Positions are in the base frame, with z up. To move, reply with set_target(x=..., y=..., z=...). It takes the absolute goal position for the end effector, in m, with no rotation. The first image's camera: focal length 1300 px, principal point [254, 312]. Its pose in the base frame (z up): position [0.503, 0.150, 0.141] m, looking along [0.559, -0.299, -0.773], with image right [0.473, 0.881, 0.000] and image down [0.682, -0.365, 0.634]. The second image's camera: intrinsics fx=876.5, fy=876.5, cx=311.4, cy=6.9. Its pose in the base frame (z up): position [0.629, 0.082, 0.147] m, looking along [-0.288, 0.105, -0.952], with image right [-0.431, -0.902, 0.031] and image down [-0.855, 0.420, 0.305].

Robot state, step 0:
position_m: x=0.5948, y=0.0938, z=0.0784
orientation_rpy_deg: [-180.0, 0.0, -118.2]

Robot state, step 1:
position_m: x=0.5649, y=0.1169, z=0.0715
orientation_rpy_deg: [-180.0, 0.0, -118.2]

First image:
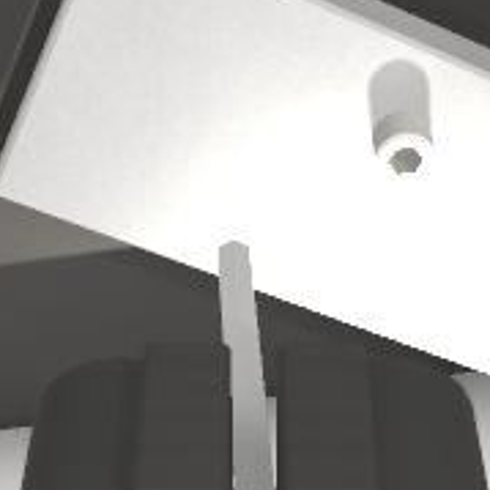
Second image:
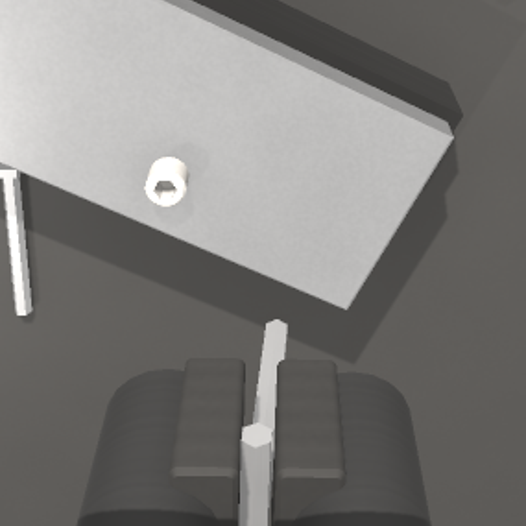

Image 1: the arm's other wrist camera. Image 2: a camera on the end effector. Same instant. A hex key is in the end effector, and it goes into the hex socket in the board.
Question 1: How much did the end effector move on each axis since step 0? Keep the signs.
x=-0.0299, y=0.0231, z=-0.0069
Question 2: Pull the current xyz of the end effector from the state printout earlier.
x=0.5649, y=0.1169, z=0.0715
